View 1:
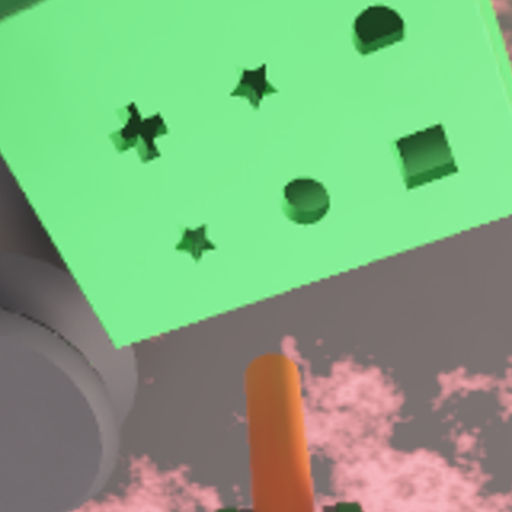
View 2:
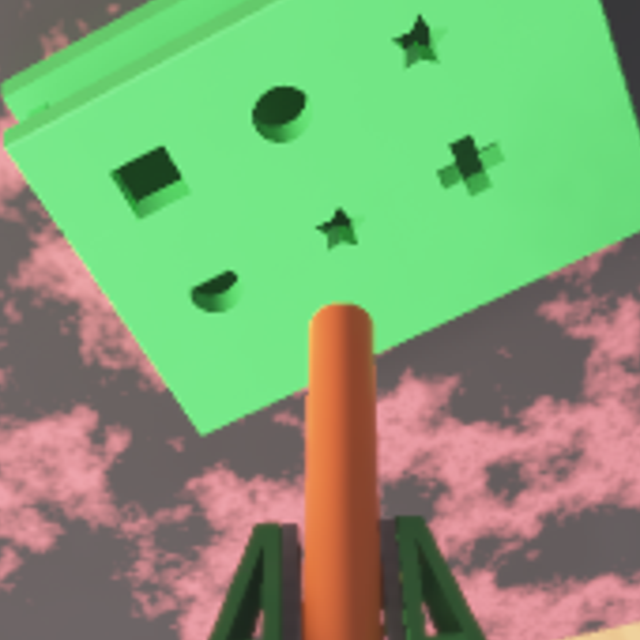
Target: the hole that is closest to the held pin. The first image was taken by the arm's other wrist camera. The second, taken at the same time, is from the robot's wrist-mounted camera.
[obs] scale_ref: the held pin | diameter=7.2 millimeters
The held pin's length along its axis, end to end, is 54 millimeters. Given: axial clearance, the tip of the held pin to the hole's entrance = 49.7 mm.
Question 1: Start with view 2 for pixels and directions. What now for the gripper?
Tilt the held pin's back end 9.7° right, pivoting on its tip. Move the held pin 0.6 mm right. Then push it straight in.
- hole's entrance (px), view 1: [304, 201]
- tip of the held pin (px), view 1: [271, 376]
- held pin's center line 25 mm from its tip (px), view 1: [282, 495]
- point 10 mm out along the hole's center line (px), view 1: [298, 231]
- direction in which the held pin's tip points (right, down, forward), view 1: [-0.02, -0.68, 0.73]
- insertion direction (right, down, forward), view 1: [0.15, -0.68, 0.72]
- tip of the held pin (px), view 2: [341, 329]
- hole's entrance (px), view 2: [282, 114]
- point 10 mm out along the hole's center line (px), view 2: [293, 151]
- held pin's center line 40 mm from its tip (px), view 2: [342, 591]
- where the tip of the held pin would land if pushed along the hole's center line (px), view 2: [277, 113]
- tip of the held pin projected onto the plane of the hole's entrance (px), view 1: [308, 202]
